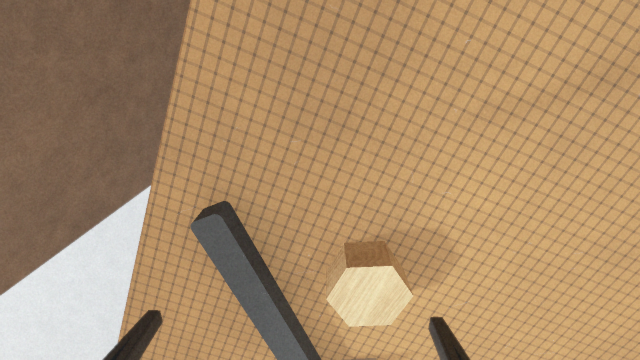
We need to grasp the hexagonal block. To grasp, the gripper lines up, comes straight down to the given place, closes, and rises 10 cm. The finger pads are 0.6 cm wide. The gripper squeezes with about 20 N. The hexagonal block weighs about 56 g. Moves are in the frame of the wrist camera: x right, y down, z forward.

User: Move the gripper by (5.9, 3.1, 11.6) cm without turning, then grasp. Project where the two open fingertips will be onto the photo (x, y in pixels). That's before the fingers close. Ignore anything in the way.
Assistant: (312, 289) and (450, 292)

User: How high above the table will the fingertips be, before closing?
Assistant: 2.5 cm

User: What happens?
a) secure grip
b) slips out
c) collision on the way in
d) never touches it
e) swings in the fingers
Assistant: a
